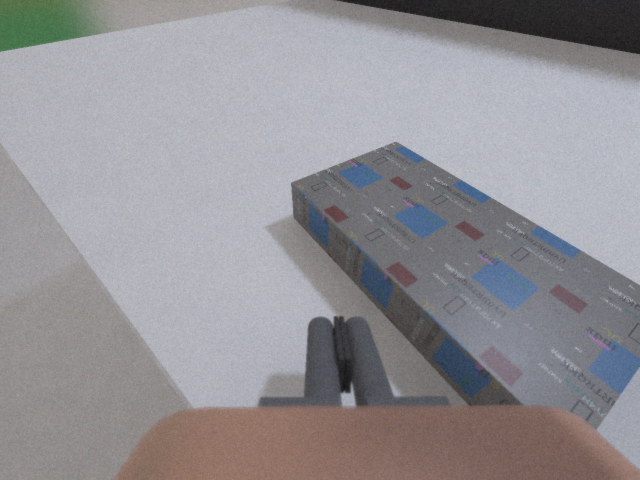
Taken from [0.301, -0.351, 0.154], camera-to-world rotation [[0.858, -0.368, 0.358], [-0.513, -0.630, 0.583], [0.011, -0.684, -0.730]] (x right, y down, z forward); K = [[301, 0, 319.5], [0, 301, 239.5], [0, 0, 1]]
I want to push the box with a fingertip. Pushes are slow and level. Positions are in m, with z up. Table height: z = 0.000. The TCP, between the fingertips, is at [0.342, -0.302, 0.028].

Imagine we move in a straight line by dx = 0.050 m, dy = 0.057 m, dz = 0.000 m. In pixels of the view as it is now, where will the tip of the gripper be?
[355, 217]

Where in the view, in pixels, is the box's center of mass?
[440, 252]

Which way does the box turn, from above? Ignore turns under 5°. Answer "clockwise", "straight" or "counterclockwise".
clockwise
